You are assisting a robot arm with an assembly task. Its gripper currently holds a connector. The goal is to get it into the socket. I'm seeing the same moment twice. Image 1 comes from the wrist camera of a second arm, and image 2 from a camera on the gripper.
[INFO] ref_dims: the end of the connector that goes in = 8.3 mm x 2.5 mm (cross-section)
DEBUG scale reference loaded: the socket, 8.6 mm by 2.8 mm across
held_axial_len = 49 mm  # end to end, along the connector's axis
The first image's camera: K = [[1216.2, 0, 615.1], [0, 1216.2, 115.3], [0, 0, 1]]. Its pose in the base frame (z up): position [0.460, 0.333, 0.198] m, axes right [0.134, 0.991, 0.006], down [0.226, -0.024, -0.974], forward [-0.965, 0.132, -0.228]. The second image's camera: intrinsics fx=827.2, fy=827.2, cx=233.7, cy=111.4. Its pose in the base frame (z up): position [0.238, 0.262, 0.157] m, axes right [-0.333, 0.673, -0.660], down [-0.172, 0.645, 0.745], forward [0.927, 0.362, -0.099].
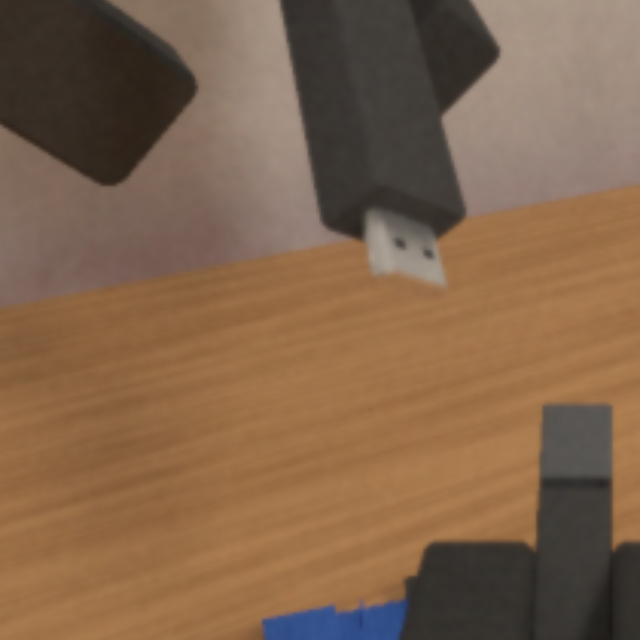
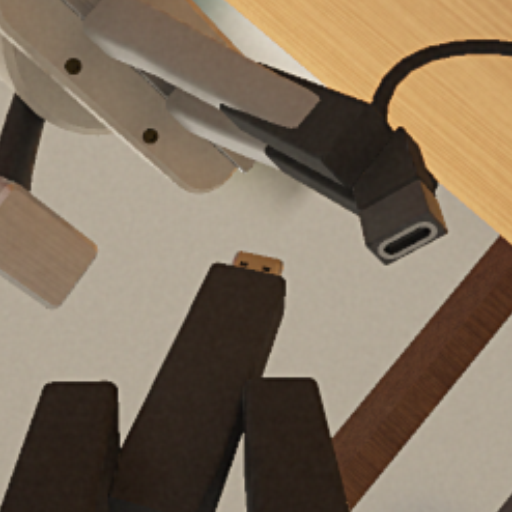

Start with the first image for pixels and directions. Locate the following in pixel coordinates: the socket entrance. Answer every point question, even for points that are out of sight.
[578, 436]
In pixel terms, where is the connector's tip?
[412, 287]
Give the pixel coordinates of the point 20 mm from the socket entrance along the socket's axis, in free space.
[582, 277]
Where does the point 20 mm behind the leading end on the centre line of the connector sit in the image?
[372, 114]
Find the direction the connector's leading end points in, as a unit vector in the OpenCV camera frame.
[0.29, 0.77, -0.57]
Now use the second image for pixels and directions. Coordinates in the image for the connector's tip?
[259, 260]
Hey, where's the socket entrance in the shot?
[407, 240]
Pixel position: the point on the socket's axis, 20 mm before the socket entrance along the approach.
[434, 339]
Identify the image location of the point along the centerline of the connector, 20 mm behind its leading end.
[224, 346]
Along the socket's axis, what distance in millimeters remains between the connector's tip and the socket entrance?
2.7 mm
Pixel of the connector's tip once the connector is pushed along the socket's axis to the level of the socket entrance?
[259, 248]
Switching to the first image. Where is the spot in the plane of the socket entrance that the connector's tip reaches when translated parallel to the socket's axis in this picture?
[408, 311]
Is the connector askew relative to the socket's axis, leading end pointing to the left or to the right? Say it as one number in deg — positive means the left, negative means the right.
-18
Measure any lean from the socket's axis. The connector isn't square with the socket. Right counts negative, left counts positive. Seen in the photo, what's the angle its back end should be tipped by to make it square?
-18°
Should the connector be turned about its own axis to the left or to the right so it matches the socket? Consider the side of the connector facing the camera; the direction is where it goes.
Right
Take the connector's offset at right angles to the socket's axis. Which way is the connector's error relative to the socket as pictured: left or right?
Left
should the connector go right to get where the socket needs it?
yes
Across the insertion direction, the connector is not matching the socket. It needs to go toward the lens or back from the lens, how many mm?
Back from the lens, 18.0 mm.
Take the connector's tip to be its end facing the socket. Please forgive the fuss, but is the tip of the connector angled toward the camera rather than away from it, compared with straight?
No
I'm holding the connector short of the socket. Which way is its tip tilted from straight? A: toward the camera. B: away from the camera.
B
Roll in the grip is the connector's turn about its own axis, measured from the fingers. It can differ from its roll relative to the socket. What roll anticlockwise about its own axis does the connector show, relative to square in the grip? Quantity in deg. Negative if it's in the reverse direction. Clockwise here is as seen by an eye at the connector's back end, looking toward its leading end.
-1
